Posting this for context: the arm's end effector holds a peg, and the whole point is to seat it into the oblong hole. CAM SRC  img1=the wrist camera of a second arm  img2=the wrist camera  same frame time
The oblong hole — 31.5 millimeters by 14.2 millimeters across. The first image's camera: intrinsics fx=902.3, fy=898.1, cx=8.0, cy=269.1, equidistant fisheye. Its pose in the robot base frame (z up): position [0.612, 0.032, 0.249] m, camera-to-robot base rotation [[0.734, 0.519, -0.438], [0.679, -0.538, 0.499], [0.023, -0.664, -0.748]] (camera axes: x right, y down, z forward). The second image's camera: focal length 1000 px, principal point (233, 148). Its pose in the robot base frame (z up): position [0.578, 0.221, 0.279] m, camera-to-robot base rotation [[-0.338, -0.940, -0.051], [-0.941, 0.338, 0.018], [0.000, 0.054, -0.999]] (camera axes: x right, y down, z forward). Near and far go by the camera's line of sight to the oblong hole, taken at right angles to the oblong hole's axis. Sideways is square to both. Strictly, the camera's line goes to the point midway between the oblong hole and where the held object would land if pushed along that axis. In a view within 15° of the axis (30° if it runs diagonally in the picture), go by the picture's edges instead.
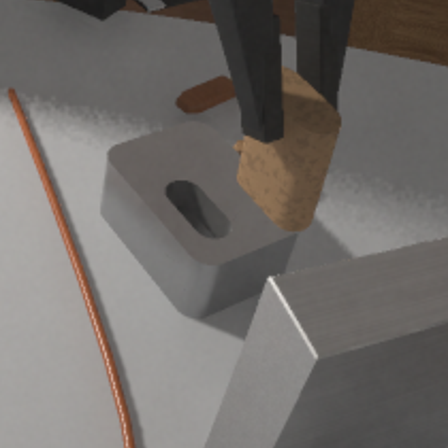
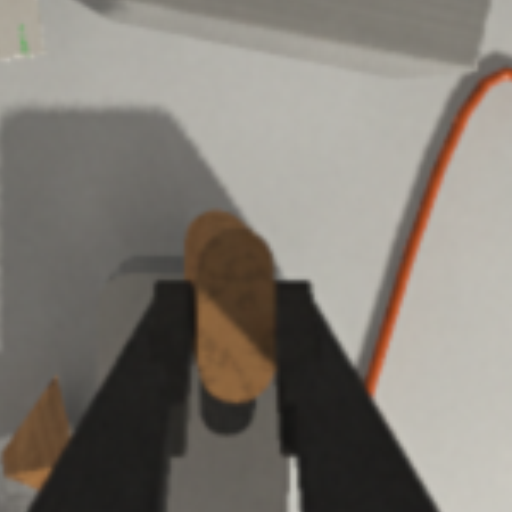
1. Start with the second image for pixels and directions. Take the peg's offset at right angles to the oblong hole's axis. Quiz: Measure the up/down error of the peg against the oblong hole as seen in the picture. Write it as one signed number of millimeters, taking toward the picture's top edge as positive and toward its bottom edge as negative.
+30.0 mm
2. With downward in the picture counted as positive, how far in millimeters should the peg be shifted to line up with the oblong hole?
+30.0 mm
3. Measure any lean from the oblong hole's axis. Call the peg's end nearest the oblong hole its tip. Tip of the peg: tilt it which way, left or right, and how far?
6° to the right
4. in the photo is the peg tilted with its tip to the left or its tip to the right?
left
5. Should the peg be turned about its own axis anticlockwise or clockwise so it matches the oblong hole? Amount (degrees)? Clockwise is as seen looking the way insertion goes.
0°
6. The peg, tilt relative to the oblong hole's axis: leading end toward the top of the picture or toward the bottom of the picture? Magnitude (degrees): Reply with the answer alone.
2° down
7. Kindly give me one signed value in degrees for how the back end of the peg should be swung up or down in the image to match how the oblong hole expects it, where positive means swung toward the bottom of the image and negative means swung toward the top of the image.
+2°
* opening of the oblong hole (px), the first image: (197, 208)
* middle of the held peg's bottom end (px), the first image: (274, 196)
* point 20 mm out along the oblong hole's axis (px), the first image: (207, 167)
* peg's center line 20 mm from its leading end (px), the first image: (285, 152)
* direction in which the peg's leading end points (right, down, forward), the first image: [0.05, 0.60, 0.80]
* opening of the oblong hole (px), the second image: (227, 374)
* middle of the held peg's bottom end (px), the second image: (216, 280)
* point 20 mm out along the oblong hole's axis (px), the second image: (227, 398)
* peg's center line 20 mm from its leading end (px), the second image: (225, 295)
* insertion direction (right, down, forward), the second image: [0.00, -0.05, 1.00]
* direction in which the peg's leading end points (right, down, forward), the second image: [-0.10, -0.02, 0.99]
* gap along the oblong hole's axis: 31.1 mm
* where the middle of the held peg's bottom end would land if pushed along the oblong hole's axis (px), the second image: (218, 257)
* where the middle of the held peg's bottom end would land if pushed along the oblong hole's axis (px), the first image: (253, 262)
